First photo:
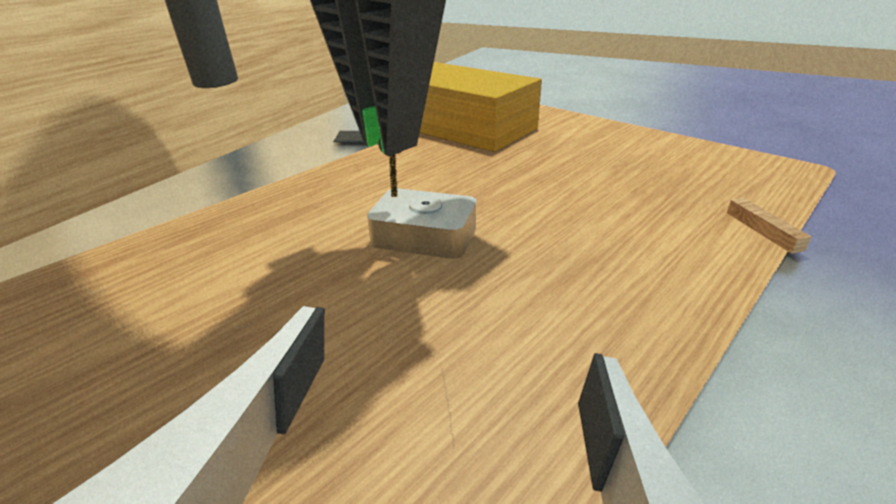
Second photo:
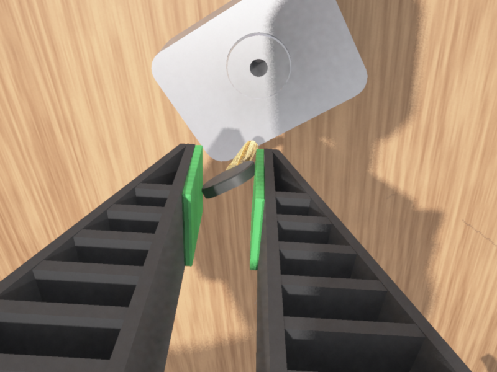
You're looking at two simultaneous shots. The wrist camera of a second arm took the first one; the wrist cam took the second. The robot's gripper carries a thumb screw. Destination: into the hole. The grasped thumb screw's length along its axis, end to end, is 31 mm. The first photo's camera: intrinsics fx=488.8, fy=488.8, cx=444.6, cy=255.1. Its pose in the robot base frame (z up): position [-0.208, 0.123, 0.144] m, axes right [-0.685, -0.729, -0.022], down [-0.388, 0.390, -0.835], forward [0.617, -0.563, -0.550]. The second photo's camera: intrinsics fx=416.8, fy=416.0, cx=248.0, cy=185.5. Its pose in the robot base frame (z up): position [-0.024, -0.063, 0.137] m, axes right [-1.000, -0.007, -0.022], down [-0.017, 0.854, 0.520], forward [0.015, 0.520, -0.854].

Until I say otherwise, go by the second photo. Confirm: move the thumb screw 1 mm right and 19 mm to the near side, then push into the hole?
No. Tilt the thumb screw's back end 10° right and 10° to the far side, pivoting on its tip. Then make that move, and slide it straight in.
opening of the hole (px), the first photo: (425, 202)
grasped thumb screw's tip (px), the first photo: (394, 196)
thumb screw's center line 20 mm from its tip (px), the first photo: (392, 157)
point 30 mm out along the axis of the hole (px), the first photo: (423, 150)
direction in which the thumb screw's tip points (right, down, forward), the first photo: [0.02, 0.94, 0.33]
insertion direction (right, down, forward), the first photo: [0.02, 0.84, 0.55]
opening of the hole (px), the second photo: (258, 67)
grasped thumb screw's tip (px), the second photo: (251, 146)
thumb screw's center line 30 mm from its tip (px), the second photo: (225, 184)
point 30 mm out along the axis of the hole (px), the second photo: (258, 106)
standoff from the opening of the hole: 10 mm
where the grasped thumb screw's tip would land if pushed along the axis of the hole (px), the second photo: (252, 132)
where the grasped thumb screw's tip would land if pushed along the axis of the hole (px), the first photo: (396, 214)
